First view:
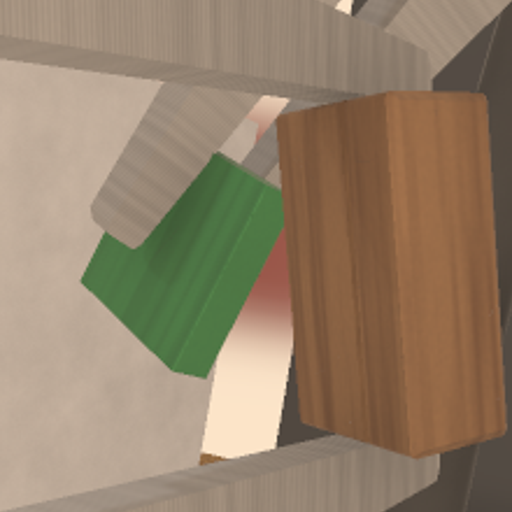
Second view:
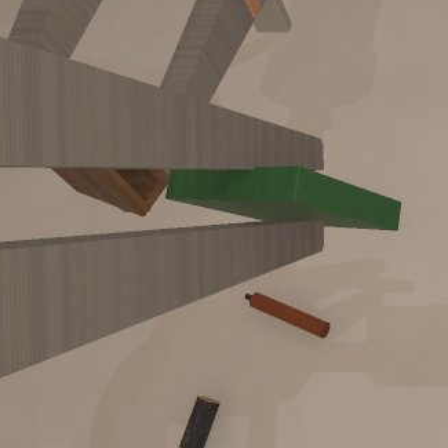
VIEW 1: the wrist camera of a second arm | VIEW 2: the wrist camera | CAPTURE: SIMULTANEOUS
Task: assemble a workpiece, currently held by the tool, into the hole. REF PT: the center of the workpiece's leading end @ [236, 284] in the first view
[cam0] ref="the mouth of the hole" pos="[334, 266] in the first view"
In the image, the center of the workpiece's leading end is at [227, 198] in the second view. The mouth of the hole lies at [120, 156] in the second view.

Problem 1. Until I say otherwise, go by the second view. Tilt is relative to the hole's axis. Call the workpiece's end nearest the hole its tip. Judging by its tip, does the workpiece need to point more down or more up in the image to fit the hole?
up
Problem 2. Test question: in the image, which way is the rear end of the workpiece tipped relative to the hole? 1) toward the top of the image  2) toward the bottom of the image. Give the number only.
1
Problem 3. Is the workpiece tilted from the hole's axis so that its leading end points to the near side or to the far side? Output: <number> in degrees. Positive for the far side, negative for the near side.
18
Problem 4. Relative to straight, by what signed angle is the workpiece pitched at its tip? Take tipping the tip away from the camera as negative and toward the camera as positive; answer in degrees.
-18°
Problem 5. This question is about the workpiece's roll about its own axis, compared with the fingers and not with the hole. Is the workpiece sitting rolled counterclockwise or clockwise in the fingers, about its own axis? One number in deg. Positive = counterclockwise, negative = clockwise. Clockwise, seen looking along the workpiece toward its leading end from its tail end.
-13
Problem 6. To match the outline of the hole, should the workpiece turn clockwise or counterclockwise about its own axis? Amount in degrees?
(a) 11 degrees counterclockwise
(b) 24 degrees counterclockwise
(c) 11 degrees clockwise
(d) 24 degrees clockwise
d
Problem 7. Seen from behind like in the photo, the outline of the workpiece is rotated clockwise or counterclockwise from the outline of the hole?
counterclockwise
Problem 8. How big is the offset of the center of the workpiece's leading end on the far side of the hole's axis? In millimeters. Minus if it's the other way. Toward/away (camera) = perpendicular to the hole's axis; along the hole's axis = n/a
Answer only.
3.4
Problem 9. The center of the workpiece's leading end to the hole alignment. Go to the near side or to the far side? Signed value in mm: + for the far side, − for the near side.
-3.4
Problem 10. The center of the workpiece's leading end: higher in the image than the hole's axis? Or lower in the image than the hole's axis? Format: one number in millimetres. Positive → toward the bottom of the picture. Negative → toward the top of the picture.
1.5
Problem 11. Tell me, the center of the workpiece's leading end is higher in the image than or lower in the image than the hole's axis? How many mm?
Lower, 1.5 mm
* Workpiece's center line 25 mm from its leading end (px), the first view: [168, 232]
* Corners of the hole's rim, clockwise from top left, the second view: [89, 102], [159, 182], [145, 202], [70, 124]
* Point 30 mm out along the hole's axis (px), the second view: [211, 187]
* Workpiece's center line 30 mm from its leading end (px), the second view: [320, 201]
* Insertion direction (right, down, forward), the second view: [-0.89, -0.27, 0.37]
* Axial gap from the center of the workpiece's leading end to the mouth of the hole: 32.9 mm
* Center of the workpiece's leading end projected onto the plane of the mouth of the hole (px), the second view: [127, 164]
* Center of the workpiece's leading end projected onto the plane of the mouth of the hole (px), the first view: [336, 294]
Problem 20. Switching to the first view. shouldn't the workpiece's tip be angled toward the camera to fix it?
yes
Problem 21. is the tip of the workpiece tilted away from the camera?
yes
